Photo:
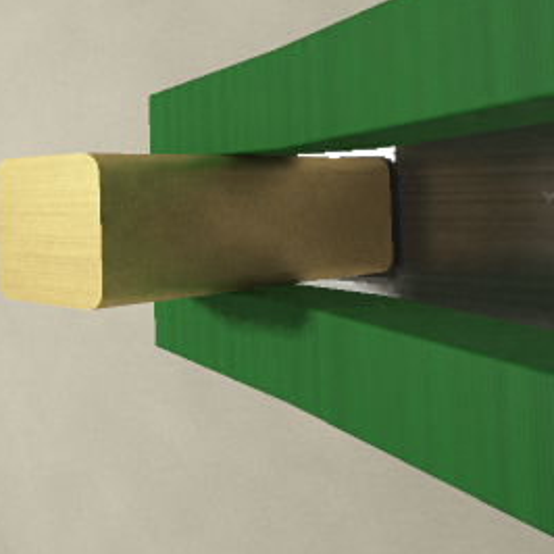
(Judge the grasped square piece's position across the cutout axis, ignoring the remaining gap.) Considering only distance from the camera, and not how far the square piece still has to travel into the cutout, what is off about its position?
It is too close to the camera
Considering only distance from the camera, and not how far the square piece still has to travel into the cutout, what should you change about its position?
Move it farther from the camera
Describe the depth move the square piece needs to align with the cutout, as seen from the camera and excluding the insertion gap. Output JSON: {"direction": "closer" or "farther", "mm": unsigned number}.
{"direction": "farther", "mm": 2.3}
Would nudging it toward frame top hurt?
Yes
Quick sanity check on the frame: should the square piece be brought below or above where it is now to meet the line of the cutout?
Below
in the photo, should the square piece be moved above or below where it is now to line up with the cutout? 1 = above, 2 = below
2
